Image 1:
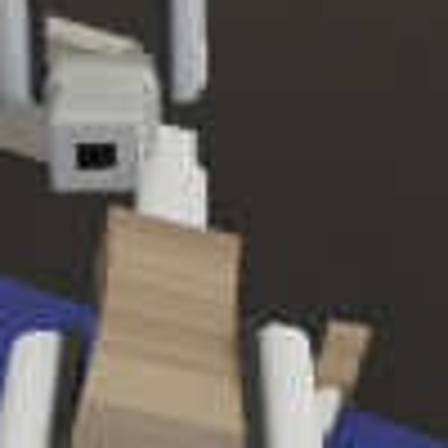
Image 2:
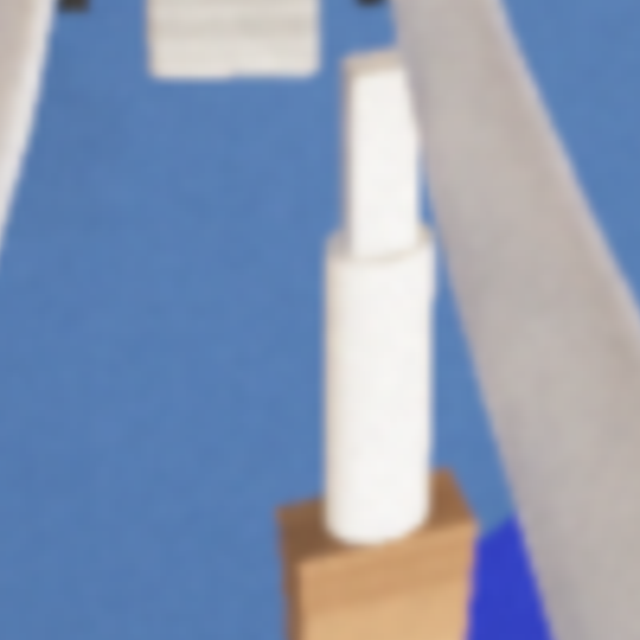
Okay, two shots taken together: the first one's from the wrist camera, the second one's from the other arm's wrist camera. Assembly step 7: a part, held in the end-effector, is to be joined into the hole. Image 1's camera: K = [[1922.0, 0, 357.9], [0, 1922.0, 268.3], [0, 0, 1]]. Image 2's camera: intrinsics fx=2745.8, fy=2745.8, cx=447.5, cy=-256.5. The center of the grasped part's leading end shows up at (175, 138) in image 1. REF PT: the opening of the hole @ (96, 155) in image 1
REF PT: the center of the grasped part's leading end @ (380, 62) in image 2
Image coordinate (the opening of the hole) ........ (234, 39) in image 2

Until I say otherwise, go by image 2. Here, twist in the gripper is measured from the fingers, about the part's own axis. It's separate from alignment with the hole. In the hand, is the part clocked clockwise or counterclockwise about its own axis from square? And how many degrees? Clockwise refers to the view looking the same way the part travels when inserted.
Hard to tell from this view: somewhere between 35 deg clockwise and 5 deg clockwise. I'd look again from closer, or from another side.
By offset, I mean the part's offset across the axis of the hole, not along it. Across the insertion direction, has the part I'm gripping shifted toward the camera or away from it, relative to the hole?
It has shifted toward the camera.
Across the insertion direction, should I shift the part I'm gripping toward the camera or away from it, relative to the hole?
I should shift it away from the camera.
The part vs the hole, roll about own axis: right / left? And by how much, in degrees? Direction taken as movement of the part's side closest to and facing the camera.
Can't tell exactly from this view: probably between 2 deg left and 28 deg right. A closer look or another angle would help.
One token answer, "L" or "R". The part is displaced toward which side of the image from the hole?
R
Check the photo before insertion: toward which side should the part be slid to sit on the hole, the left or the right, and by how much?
The left, 7.9 mm
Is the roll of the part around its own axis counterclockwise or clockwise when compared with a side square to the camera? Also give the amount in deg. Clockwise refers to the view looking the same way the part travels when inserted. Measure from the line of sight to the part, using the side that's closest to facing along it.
Unclear from this view: somewhere between 35 deg clockwise and 5 deg counterclockwise. A closer look or another angle would help.
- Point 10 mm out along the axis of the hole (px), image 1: (91, 185)
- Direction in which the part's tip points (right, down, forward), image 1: [-0.07, -0.34, 0.94]
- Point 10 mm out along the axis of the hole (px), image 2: (239, 185)
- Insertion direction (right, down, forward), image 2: [0.01, -0.88, -0.47]
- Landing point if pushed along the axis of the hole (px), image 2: (380, 54)
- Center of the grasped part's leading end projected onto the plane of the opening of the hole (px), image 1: (175, 136)
